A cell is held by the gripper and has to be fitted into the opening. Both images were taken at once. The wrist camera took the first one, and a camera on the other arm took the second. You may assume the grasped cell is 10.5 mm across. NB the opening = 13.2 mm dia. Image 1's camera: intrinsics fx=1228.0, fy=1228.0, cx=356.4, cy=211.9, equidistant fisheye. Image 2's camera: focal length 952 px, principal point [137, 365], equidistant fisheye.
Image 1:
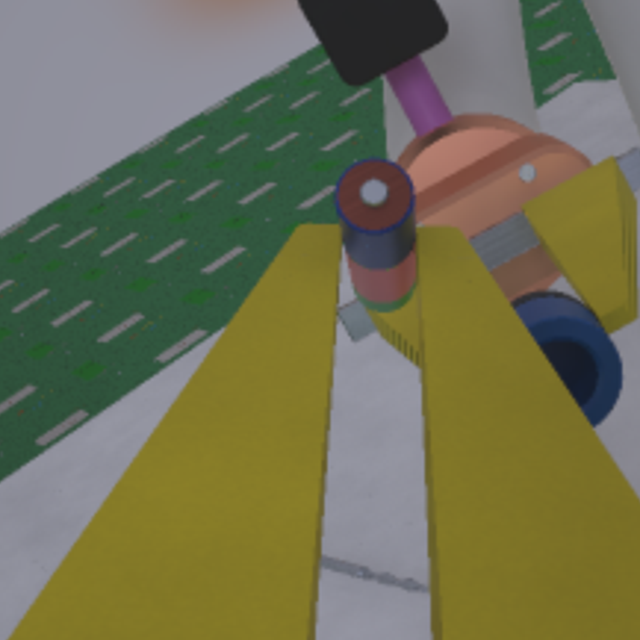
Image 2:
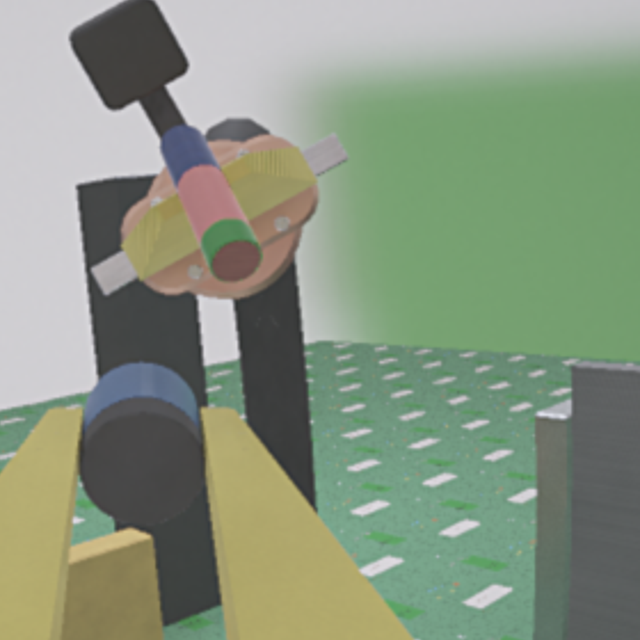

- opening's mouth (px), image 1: [560, 379]
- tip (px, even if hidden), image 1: [384, 281]
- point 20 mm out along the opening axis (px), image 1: [577, 412]
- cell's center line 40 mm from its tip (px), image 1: [375, 204]
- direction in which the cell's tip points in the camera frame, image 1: [0.05, 0.31, 0.95]
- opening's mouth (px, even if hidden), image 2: [141, 414]
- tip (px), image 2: [236, 261]
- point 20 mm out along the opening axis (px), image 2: [140, 376]
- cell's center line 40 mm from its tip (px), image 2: [186, 153]
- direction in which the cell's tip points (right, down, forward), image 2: [0.20, 0.68, -0.71]
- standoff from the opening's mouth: 3 mm
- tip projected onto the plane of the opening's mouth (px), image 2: [238, 266]
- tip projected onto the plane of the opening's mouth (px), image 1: [384, 278]
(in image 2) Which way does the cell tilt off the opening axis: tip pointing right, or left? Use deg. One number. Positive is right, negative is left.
7
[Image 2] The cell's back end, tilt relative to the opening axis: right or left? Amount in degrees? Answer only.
left, 7°
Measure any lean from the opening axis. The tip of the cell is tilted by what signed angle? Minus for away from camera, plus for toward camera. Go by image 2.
-24°
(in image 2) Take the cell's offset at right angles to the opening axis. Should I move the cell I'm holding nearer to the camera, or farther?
I should move it farther.
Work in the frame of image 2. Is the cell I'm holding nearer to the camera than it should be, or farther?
It's nearer than it should be.
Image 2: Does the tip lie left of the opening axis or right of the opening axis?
right
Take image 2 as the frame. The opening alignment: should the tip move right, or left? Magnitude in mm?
left, 23 mm
